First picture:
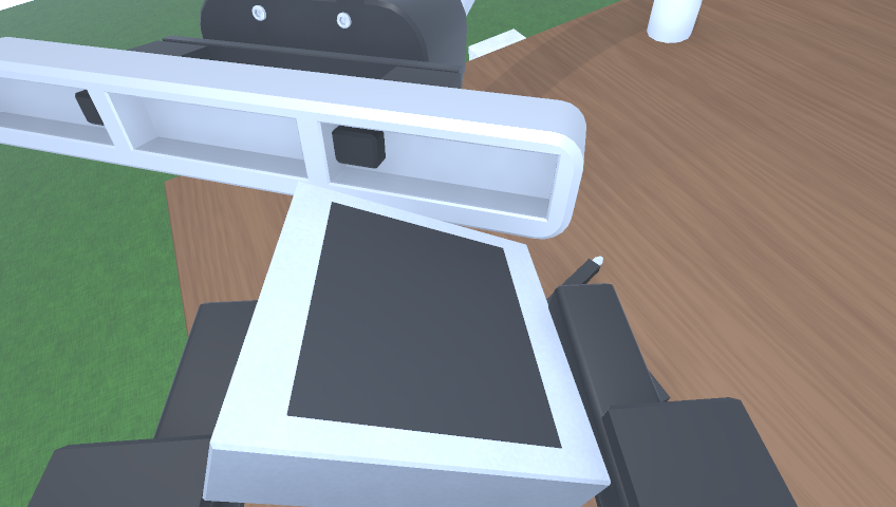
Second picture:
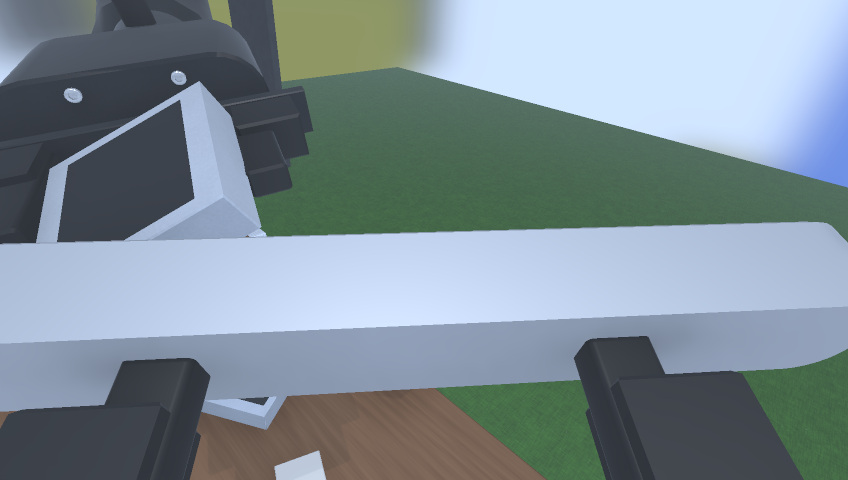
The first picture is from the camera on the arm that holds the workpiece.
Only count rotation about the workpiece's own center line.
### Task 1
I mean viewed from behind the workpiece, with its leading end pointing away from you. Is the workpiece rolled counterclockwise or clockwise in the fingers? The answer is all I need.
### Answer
Clockwise
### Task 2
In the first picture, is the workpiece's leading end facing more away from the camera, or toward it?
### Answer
Away
